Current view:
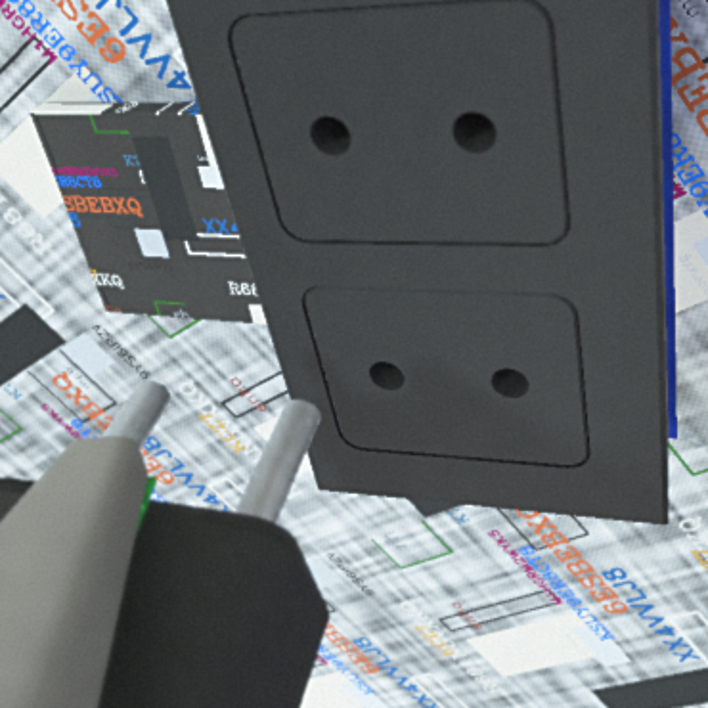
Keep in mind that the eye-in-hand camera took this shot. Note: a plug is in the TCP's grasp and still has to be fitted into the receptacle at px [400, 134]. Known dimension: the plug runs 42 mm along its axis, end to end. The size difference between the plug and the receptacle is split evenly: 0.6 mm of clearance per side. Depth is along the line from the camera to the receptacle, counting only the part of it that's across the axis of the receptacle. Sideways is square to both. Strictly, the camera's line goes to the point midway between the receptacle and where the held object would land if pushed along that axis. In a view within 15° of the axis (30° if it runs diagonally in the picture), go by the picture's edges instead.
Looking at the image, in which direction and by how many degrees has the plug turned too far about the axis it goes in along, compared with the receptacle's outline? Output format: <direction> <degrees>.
clockwise 5
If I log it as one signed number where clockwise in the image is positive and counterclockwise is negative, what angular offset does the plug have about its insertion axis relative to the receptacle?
5°
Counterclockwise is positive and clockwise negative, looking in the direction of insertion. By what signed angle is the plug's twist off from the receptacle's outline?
-5°
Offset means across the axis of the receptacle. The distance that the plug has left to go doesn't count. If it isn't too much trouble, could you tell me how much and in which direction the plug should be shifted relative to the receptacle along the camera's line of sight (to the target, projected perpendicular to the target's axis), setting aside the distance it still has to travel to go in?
29.7 mm toward the camera
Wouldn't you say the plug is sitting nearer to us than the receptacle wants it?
No
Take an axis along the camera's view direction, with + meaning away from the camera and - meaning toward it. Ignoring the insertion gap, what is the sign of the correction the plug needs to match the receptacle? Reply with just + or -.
-
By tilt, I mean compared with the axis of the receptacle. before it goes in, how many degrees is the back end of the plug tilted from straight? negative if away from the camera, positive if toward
-8°
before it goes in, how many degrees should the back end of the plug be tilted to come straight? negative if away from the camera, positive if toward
+8°
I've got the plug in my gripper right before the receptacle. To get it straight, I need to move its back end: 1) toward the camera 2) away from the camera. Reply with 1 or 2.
1
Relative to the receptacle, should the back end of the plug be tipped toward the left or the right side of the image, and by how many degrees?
Toward the left side, 7 degrees
